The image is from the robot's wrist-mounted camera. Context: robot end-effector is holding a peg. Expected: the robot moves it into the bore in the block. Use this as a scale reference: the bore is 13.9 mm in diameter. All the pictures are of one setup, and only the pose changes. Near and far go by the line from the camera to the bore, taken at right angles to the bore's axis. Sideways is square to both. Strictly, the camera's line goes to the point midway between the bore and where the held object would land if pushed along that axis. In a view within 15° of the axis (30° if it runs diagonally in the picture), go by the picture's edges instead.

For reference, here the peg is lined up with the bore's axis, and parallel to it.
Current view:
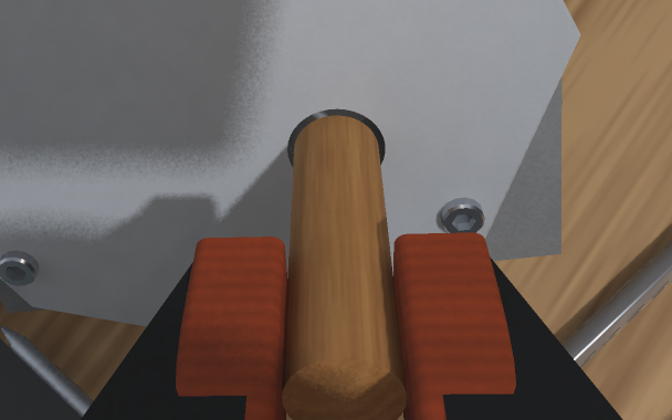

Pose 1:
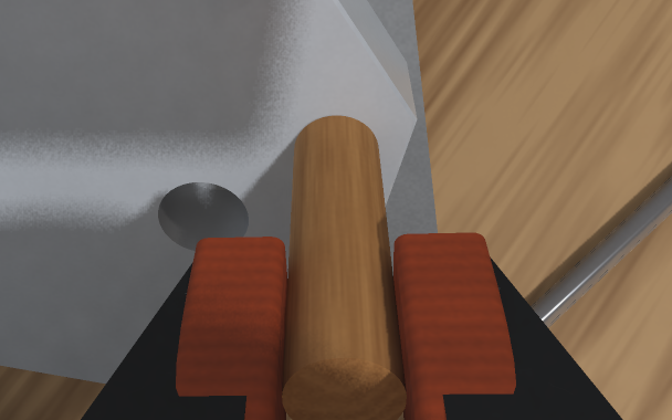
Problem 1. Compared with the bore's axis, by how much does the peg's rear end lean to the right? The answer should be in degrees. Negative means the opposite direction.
+0.4

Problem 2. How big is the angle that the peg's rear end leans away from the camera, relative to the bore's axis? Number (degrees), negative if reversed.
-0.1

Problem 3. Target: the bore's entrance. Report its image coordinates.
(203, 218)

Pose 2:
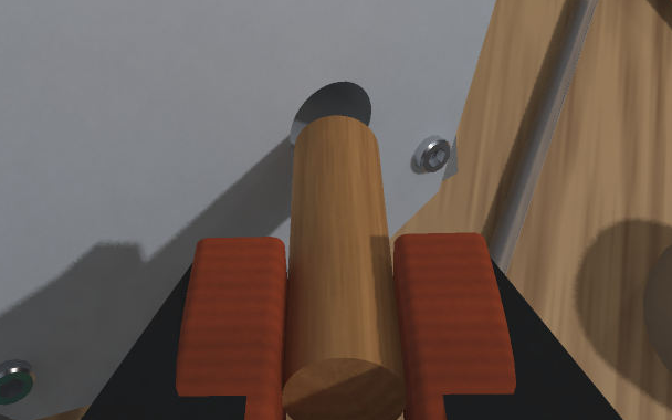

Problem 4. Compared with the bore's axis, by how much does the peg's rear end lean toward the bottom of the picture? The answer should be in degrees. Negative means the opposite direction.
+24.6

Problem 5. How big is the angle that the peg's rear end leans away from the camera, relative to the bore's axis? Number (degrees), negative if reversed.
-20.4

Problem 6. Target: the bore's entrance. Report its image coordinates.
(331, 125)

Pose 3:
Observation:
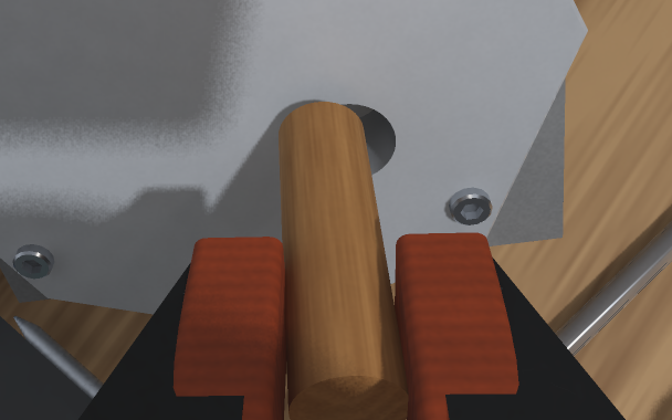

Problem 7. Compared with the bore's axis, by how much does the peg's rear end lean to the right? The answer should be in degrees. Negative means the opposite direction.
+2.4

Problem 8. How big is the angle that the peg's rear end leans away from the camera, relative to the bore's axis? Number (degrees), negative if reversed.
+4.7

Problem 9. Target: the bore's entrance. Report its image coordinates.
(347, 143)

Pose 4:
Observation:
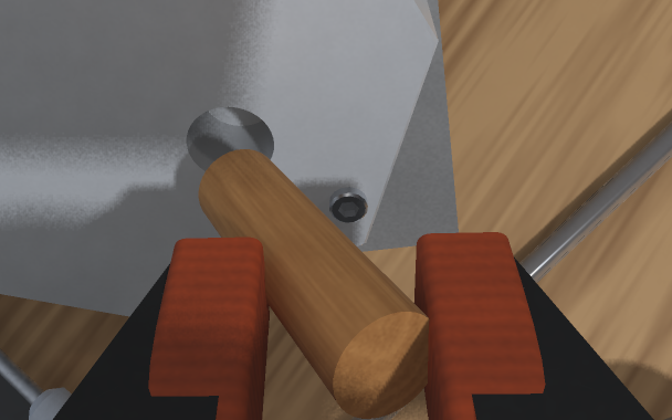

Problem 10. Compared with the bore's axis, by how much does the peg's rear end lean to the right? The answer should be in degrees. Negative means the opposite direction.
+23.7

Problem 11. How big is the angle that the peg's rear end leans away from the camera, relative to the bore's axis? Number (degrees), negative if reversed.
-15.8

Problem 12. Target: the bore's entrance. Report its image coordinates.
(230, 144)

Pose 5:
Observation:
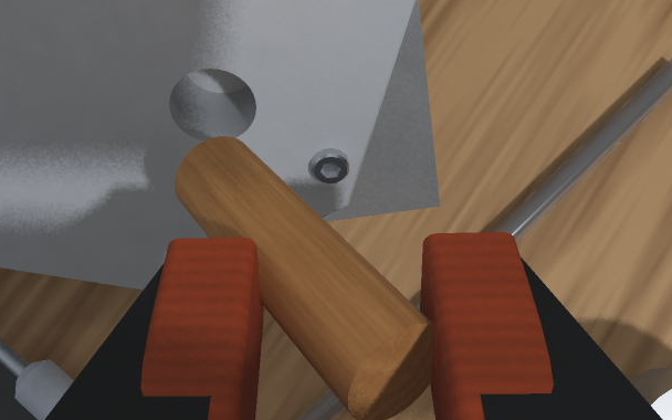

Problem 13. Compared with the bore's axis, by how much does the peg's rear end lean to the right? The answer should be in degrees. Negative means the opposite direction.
+29.9

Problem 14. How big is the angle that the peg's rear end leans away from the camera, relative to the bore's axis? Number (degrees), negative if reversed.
-9.7

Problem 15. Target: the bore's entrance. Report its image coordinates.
(212, 106)
